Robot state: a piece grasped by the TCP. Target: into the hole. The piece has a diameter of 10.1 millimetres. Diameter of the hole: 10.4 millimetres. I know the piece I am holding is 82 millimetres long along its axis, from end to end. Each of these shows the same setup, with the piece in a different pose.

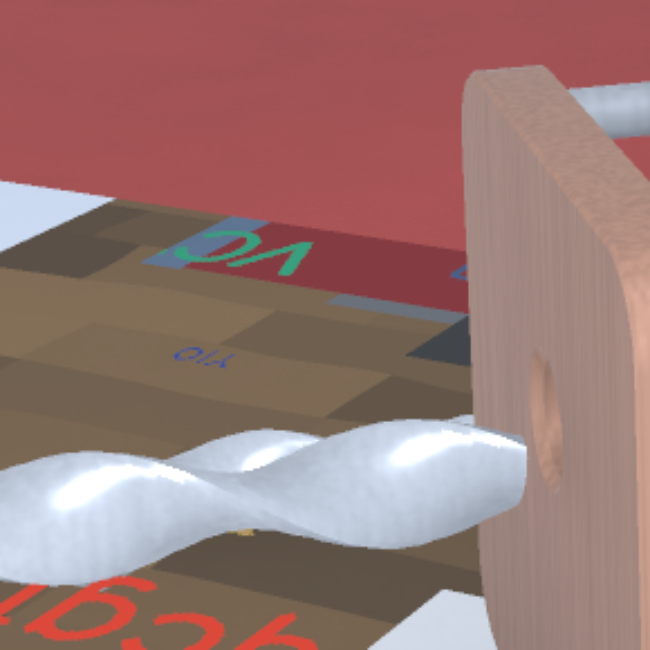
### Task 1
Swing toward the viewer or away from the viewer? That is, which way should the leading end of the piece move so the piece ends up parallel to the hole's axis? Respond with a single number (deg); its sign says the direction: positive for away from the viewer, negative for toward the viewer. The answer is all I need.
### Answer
0
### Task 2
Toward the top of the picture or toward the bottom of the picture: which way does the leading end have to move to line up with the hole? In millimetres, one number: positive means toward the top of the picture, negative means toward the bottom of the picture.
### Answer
3.9
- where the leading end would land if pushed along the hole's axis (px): [572, 464]

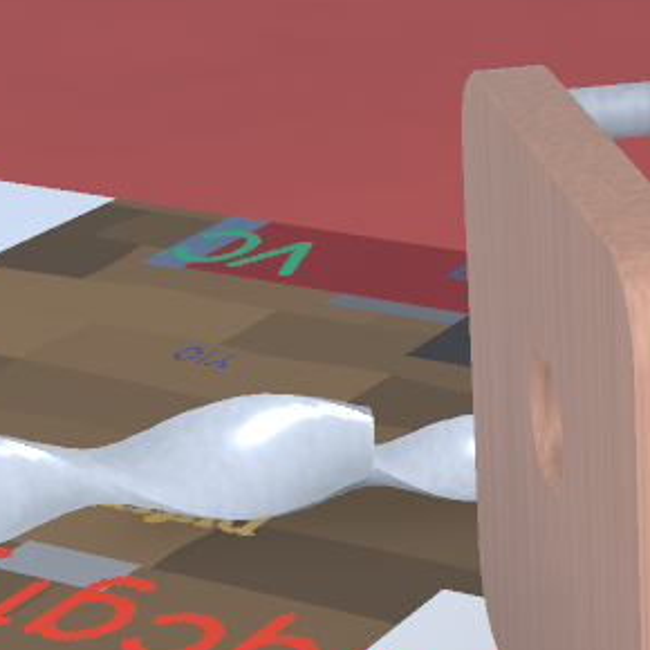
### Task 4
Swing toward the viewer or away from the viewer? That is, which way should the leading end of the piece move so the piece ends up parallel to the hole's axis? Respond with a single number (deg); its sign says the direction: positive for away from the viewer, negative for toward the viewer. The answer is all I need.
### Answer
0
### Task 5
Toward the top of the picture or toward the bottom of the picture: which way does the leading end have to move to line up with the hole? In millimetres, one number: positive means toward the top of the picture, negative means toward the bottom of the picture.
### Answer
0.0
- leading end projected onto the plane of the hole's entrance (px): [545, 420]

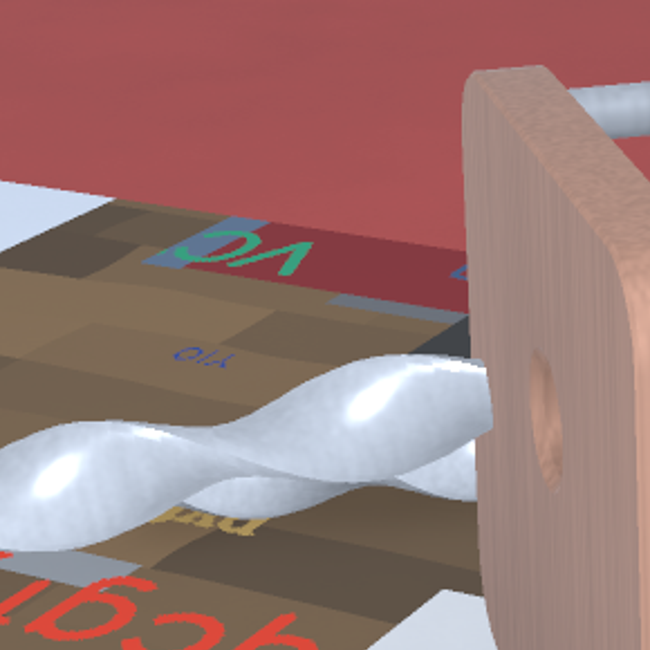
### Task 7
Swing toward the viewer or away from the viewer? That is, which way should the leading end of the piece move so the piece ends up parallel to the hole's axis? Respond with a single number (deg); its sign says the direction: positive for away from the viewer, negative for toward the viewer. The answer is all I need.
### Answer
7
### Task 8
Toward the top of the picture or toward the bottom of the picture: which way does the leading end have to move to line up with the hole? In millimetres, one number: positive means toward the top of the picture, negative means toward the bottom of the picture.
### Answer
-2.7
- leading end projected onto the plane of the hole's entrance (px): [544, 387]

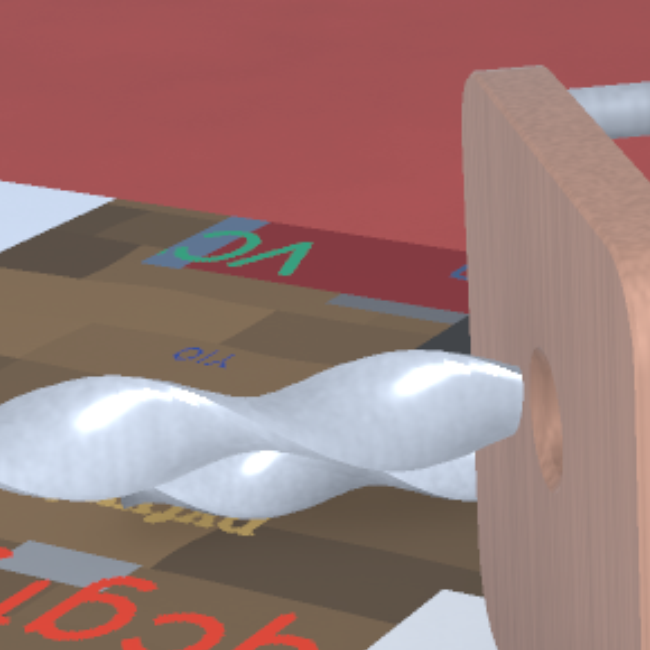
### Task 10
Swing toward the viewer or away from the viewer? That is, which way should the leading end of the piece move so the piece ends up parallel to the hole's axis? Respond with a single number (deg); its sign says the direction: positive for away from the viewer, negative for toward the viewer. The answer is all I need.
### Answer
1
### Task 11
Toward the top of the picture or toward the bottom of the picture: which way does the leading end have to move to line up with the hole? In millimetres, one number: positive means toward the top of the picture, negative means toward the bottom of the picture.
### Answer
-1.9
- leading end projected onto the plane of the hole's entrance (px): [538, 397]

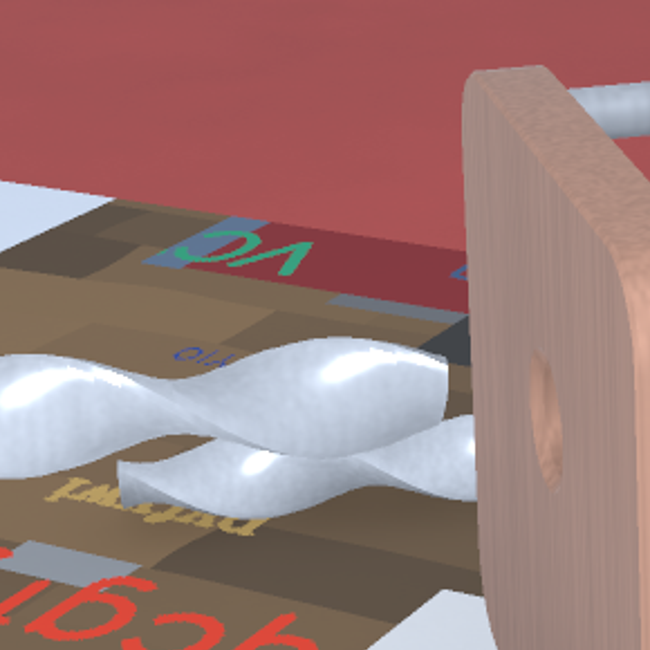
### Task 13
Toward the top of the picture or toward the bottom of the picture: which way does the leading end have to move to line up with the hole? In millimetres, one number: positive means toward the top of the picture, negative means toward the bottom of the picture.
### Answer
-3.5
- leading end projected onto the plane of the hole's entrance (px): [534, 380]

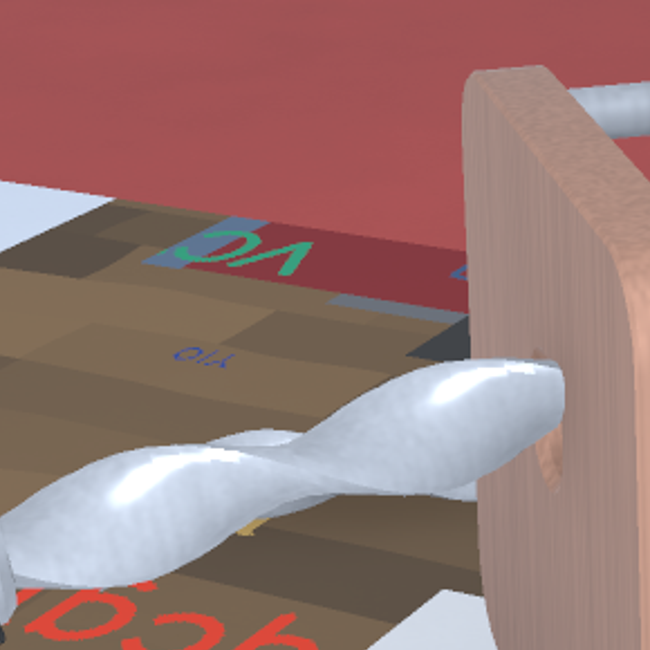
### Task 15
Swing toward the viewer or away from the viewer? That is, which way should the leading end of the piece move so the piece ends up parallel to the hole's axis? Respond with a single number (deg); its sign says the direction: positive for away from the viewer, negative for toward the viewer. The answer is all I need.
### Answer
-4
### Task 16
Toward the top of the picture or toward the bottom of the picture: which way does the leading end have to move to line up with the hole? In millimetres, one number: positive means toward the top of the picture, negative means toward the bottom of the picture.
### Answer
-2.0
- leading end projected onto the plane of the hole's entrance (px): [558, 394]

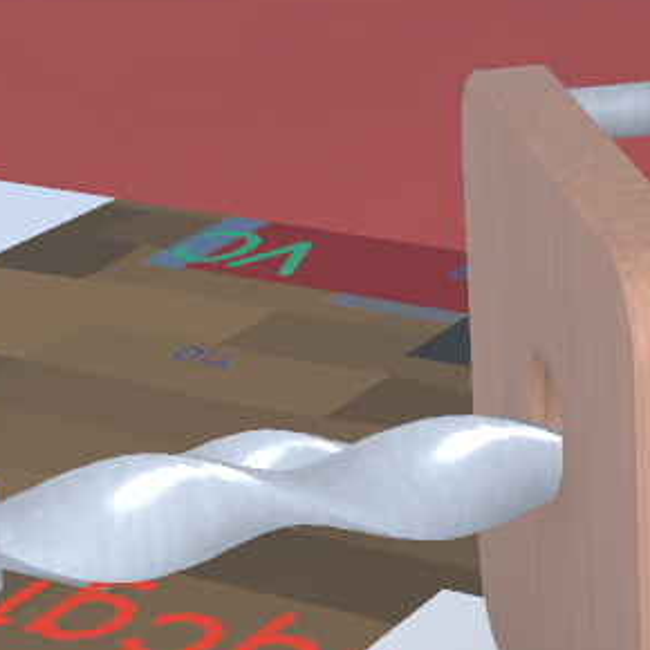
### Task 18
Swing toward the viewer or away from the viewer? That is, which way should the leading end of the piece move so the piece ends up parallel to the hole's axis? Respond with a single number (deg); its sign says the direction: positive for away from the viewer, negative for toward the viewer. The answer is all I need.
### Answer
0
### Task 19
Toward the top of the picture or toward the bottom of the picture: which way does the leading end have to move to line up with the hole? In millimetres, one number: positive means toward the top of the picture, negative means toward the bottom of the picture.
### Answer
3.7
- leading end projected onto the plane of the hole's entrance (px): [555, 463]
